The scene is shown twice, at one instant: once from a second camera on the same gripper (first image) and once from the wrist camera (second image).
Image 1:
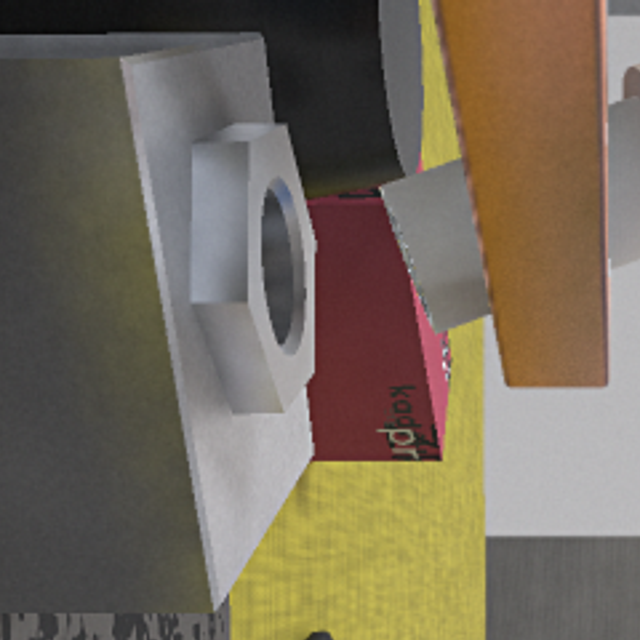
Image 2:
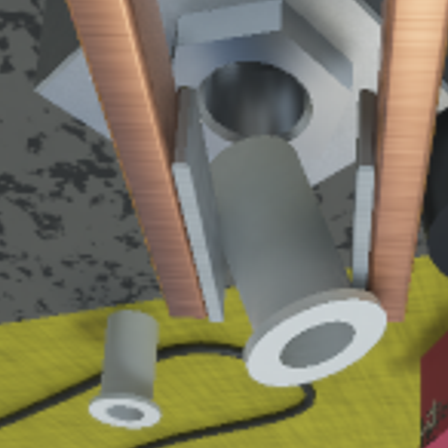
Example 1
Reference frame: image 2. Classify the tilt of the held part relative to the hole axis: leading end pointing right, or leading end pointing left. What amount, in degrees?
Left, 21.6°
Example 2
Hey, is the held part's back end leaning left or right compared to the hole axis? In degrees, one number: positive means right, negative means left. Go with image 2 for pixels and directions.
21.6
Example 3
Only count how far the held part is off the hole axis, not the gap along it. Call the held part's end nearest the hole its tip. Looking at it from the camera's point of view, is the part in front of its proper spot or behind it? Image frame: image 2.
front
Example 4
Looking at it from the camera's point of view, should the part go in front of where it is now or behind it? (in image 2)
behind
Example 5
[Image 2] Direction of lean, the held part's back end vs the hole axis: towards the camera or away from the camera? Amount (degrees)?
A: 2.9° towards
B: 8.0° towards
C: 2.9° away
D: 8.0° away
A
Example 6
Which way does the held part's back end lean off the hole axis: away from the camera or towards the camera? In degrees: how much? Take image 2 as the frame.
Towards, 2.9°
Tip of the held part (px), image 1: [408, 261]
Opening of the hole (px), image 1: [285, 268]
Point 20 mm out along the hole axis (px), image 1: [453, 267]
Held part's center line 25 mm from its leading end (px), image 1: [605, 190]
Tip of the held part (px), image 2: [249, 175]
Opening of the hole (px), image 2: [254, 107]
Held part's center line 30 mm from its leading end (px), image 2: [309, 324]
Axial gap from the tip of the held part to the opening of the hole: 14.9 mm
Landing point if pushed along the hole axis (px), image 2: [253, 102]
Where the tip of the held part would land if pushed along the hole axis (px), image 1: [282, 262]
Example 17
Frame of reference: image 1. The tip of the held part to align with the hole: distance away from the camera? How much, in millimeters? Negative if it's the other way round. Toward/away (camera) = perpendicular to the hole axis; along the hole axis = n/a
1.0
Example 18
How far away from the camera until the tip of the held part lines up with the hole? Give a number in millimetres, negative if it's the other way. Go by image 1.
1.0
